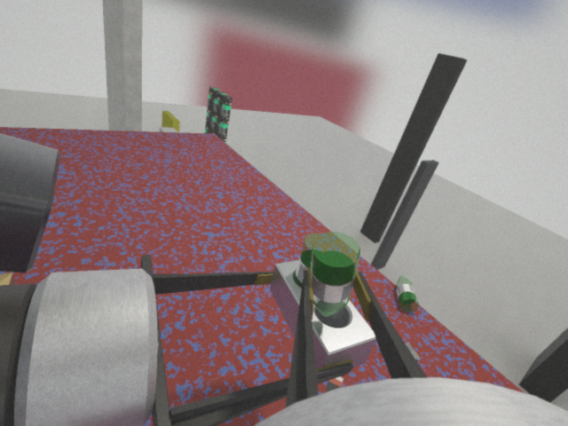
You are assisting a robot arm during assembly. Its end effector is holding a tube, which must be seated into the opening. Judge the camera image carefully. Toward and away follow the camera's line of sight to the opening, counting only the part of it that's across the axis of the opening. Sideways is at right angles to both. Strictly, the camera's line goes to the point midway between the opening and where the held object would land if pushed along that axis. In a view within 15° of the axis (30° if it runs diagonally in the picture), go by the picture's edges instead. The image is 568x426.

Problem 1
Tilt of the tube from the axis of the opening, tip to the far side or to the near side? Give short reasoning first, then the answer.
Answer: Tip at [326, 312]
50 mm back along its center line: [334, 261]
If it were straight, that would be at [349, 250]
The difference has a component of 12.9 px to the near side
At about 1.09 px/mm, that's 12.9 / 1.09 = 11.8 mm
Its rear end leans asin(11.8 / 50) = 14° that way, so its tip points to the far side
Answer: Far side

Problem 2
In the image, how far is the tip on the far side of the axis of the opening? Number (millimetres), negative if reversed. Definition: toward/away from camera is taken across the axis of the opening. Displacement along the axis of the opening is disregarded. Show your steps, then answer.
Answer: Tip at [326, 312], opening at [332, 311]
Gap along the axis ≈ 7.4 mm
Pushed straight in, it lands at [323, 320]
Its miss has a component of 12.3 px to the near side
Scale that way ≈ 1.14 px/mm
Offset = 12.3 / 1.14 = 10.8 mm
Answer: -10.8
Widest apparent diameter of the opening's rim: 38 px
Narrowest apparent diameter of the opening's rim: 26 px
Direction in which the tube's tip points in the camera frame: [0.01, 0.75, 0.66]
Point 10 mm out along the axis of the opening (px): [336, 300]
